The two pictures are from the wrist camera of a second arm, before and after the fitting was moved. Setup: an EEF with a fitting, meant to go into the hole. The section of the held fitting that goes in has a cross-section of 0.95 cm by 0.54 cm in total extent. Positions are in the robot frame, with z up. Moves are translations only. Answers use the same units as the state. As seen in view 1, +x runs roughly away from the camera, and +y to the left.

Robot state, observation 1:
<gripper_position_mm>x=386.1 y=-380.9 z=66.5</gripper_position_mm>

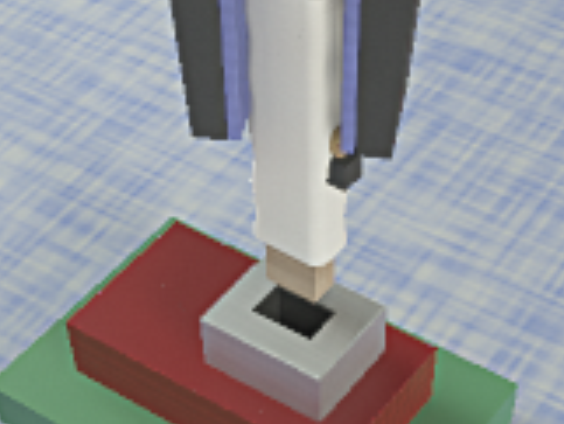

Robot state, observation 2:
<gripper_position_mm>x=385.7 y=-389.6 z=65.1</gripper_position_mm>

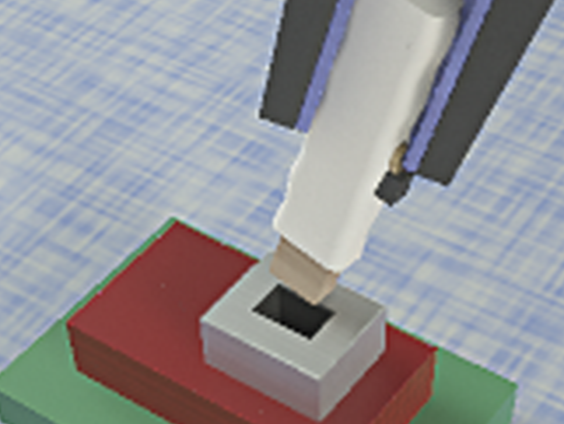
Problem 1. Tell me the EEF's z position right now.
65.1 mm
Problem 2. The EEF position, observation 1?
x=386.1 y=-380.9 z=66.5
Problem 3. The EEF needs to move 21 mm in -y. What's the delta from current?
x=0.0 y=-21.0 z=0.0
